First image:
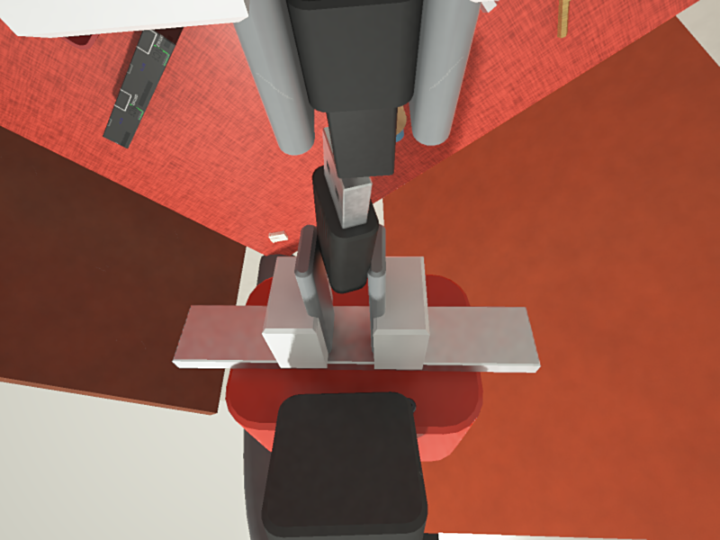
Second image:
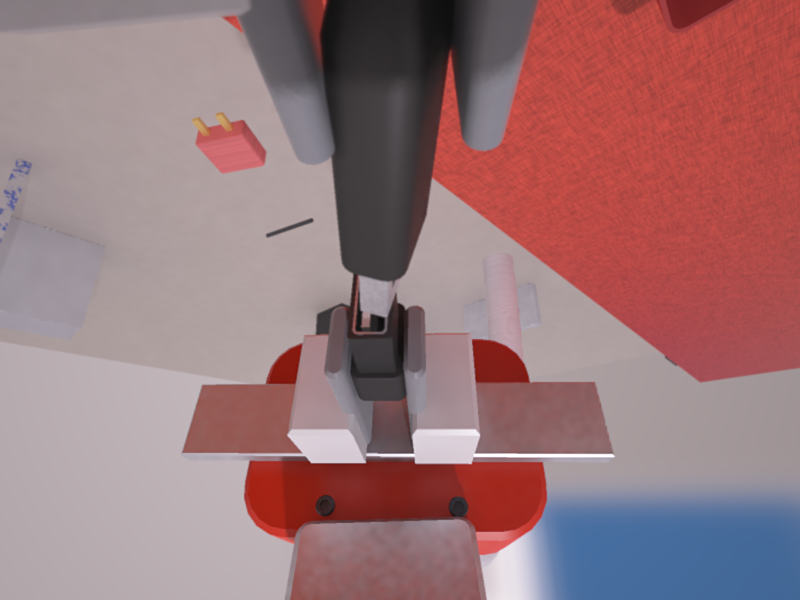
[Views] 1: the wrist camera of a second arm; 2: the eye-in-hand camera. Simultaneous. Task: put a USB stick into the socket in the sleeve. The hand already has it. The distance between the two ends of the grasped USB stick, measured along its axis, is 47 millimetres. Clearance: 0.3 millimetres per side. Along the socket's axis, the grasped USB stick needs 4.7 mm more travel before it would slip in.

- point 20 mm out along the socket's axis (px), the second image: [355, 218]

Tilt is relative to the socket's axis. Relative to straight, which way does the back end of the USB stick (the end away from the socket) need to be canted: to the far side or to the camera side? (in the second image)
Far side

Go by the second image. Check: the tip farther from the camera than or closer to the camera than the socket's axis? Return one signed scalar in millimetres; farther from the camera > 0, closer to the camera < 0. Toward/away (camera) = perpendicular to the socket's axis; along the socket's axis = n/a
-0.6
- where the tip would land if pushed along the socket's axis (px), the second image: [386, 302]
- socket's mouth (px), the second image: [371, 301]
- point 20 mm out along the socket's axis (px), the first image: [367, 205]
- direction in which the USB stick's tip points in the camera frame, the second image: [-0.05, 0.55, 0.83]

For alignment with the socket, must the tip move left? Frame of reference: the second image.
yes

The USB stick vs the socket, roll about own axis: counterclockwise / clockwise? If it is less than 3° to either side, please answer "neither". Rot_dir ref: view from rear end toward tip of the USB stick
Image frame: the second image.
clockwise

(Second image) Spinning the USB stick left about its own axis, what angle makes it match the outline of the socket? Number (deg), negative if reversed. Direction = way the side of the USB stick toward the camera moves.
-15
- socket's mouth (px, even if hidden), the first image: [363, 130]
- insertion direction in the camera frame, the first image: [-0.05, -0.34, -0.94]
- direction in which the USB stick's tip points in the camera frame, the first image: [0.06, -0.35, -0.93]
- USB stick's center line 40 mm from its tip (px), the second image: [393, 20]

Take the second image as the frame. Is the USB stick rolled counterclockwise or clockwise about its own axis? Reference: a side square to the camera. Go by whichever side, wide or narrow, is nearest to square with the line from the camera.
clockwise

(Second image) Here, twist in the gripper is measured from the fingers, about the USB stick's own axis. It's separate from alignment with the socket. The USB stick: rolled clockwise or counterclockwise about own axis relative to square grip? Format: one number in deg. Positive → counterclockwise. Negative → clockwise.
-18
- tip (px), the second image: [384, 286]
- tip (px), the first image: [346, 154]
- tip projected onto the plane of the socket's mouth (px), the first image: [344, 133]

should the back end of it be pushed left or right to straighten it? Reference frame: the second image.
left

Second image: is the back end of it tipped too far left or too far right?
right

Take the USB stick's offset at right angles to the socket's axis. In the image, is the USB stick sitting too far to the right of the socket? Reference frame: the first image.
No

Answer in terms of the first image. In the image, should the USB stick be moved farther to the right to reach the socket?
Yes
